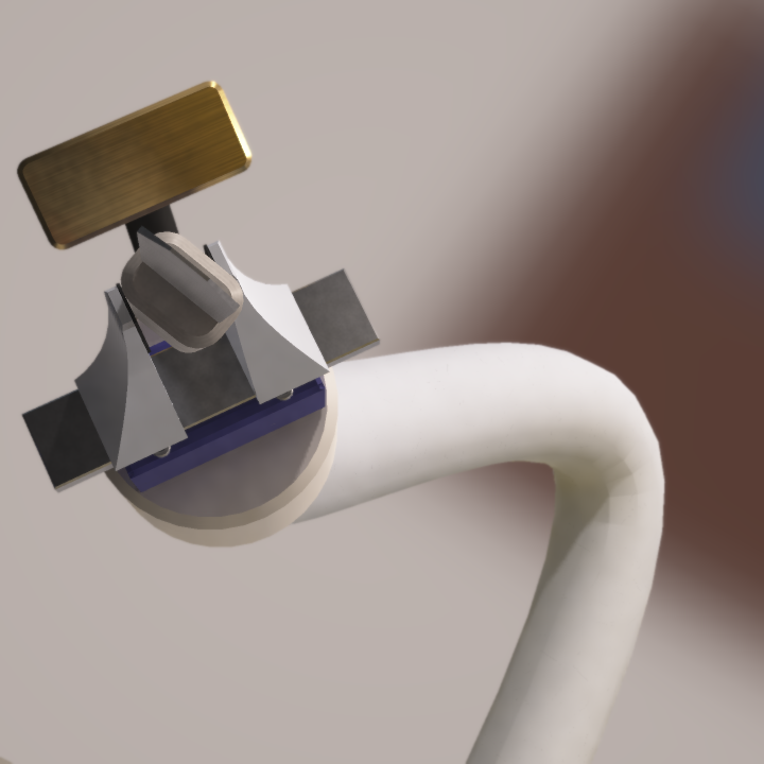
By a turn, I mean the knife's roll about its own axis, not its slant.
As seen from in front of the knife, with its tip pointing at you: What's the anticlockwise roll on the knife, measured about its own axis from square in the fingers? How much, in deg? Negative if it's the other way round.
26

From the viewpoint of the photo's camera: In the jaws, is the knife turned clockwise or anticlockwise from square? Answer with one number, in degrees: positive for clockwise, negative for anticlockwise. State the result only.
-26
